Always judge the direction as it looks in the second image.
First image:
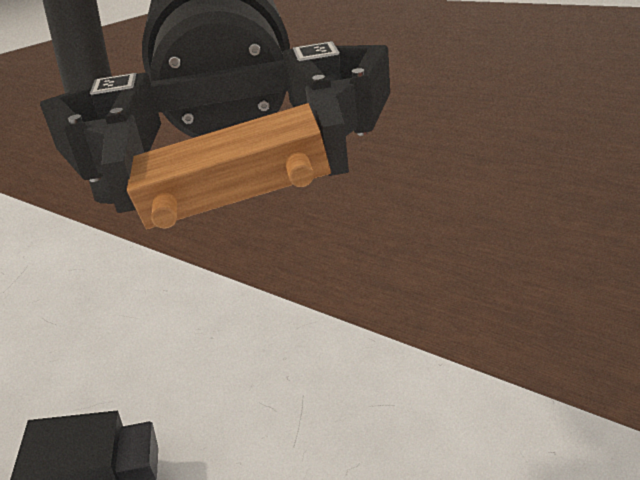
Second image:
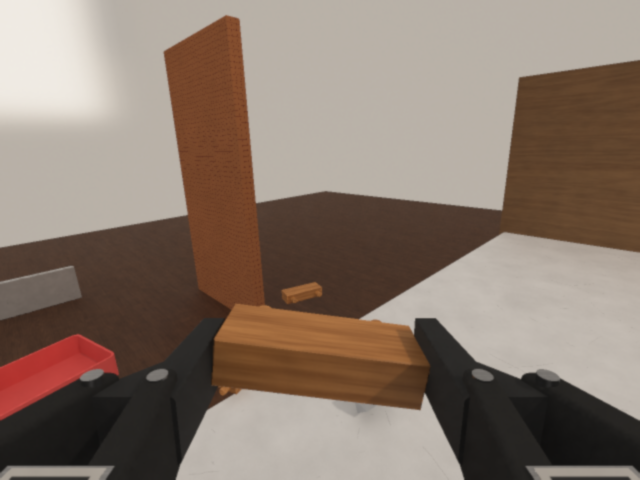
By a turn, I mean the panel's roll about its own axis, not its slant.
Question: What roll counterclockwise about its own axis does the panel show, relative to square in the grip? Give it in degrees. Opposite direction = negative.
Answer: -7.8
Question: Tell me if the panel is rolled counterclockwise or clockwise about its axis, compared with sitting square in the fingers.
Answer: Clockwise
